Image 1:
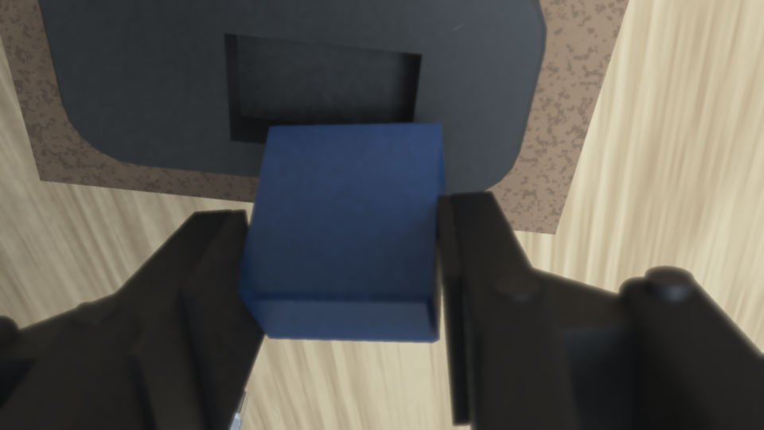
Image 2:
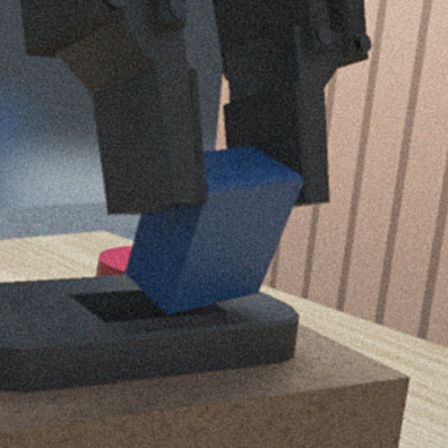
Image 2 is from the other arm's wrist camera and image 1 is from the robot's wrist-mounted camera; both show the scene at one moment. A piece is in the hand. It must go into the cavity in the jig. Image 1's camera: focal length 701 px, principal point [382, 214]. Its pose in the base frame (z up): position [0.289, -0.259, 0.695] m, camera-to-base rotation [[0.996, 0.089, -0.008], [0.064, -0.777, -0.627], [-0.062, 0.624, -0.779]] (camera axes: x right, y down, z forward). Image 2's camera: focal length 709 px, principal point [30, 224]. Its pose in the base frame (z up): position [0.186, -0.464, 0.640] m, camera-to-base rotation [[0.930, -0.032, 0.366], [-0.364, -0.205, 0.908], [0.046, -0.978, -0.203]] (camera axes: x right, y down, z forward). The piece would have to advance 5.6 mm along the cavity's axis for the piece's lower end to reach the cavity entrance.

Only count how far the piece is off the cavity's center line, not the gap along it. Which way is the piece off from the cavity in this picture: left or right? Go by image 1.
right
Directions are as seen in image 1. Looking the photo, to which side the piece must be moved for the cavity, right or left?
Left
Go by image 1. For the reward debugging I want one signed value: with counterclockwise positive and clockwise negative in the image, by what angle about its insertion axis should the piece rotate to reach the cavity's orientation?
-11°
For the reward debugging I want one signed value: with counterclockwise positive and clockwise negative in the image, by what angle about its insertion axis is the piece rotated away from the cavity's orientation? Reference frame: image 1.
11°
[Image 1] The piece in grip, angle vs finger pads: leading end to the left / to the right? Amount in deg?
Right, 6°
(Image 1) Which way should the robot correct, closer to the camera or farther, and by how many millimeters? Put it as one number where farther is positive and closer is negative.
-5.0 mm
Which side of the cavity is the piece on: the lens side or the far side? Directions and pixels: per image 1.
the far side
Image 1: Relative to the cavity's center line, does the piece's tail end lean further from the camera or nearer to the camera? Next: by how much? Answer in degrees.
Further, 19°
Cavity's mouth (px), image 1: [321, 99]
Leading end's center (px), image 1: [361, 150]
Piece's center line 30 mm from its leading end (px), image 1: [343, 307]
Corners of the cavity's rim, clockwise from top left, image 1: [223, 33], [422, 54], [408, 159], [230, 140]
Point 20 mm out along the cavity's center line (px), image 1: [304, 164]
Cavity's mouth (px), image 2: [146, 303]
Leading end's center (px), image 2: [190, 286]
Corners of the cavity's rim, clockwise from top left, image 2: [67, 294], [182, 286], [230, 312], [104, 322]
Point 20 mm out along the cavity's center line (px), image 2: [153, 223]
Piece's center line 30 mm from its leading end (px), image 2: [229, 174]
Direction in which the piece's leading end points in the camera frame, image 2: [-0.17, 0.85, 0.49]
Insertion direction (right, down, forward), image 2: [-0.05, 0.98, 0.20]
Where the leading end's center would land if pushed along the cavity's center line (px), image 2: [188, 308]
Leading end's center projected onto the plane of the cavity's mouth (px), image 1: [364, 133]
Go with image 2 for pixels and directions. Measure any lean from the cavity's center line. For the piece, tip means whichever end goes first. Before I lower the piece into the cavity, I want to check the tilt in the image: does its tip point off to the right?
No
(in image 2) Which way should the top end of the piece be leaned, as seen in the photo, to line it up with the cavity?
Left
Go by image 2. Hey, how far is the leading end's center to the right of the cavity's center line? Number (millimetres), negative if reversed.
10.0
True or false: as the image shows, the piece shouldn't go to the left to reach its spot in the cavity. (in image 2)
False
